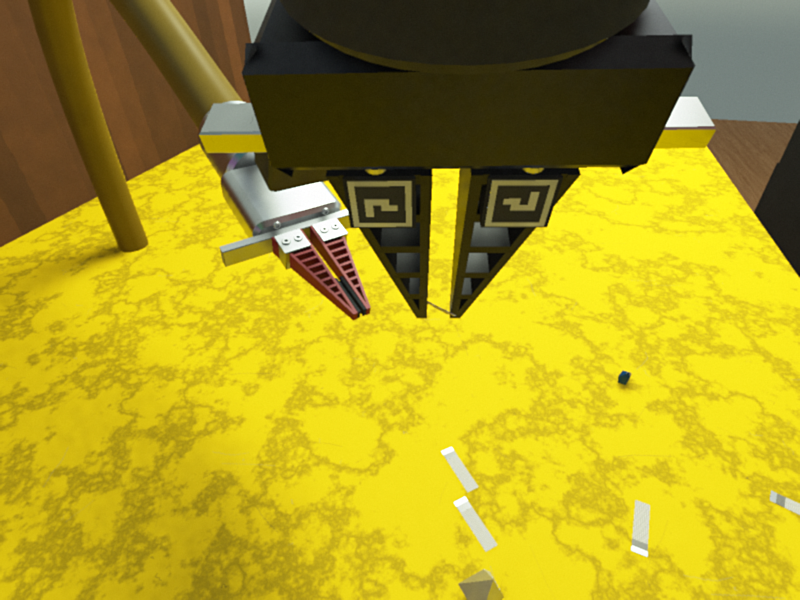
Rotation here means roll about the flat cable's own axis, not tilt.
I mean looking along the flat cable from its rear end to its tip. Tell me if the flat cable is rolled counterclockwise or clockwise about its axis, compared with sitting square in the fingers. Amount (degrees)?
27 degrees clockwise

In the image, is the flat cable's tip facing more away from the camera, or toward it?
away

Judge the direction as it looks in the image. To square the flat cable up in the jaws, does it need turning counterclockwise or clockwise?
counterclockwise

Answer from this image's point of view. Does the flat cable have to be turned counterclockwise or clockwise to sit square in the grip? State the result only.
counterclockwise

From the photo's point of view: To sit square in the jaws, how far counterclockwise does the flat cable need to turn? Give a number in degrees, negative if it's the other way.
27
